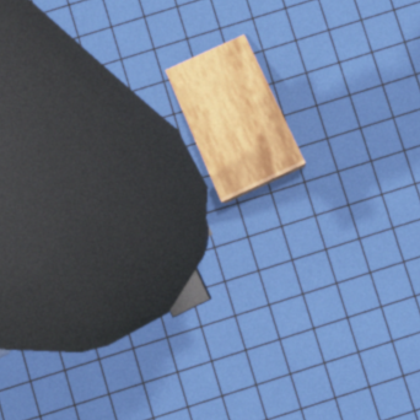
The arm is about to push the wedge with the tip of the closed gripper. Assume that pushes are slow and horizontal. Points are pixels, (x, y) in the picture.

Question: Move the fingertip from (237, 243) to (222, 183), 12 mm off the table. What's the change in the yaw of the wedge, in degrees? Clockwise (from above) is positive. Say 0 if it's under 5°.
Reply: 7

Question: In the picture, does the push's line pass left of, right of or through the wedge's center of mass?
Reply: Left of it

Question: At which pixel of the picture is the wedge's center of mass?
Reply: (242, 134)
